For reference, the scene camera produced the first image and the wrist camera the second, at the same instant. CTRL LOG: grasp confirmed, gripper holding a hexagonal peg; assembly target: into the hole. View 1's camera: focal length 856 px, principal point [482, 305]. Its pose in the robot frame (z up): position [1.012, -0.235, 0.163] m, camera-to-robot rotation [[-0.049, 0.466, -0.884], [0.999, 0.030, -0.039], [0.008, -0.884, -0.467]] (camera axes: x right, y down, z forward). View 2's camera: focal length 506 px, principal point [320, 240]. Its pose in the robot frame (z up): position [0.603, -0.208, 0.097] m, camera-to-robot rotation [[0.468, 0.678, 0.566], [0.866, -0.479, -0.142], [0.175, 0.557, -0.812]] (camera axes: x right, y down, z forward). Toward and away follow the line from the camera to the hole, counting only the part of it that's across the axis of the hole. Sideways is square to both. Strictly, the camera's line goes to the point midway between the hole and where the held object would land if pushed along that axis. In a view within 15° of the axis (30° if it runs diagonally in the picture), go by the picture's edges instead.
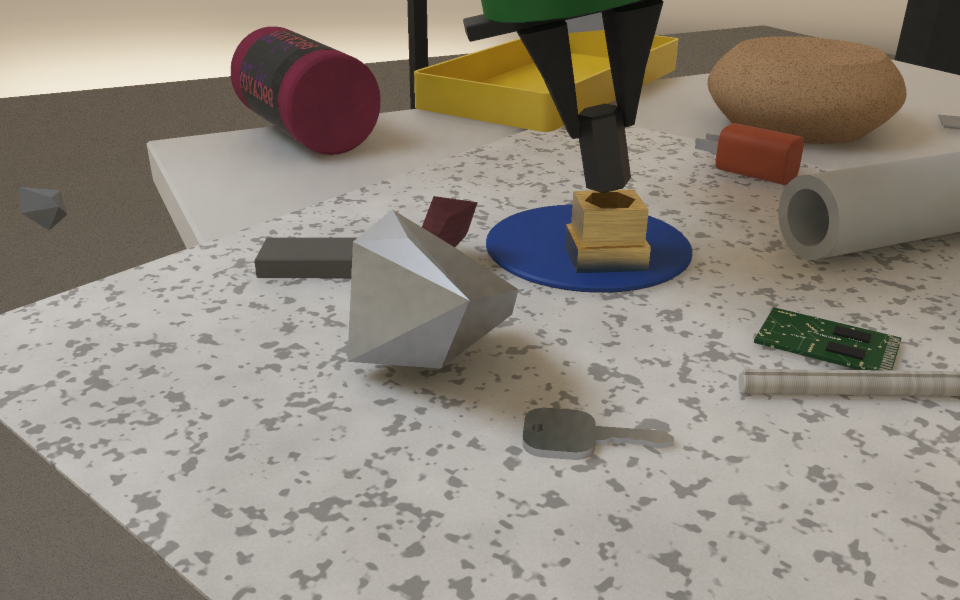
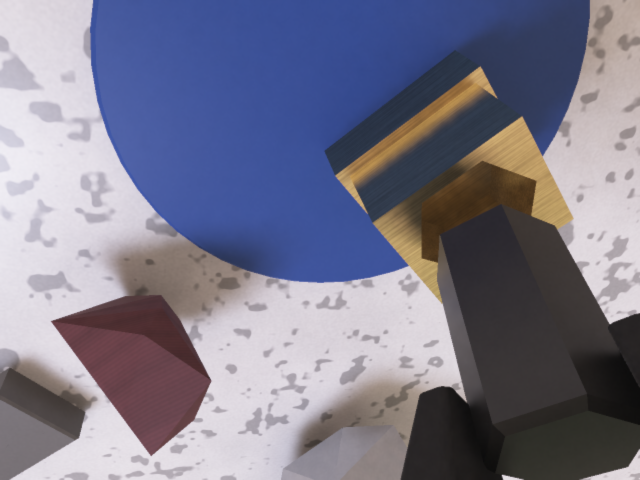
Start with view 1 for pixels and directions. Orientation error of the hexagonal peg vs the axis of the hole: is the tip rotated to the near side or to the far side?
far side
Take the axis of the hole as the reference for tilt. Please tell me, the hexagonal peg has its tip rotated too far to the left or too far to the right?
Too far to the right.
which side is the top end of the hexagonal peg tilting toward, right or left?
left
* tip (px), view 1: [609, 185]
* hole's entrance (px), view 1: [610, 200]
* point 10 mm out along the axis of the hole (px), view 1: [611, 177]
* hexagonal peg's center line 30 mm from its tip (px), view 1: [599, 117]
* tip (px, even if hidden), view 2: [491, 249]
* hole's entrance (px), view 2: [477, 220]
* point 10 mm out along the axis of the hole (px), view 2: [505, 255]
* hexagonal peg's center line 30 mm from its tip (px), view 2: [559, 426]
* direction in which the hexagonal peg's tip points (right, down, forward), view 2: [0.00, -0.66, 0.76]
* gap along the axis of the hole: 7.0 mm
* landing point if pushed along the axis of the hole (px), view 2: [472, 225]
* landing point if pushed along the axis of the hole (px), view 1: [607, 200]
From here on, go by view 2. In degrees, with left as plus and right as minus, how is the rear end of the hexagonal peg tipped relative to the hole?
+11.8°
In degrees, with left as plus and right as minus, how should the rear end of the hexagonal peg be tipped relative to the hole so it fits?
-11.8°
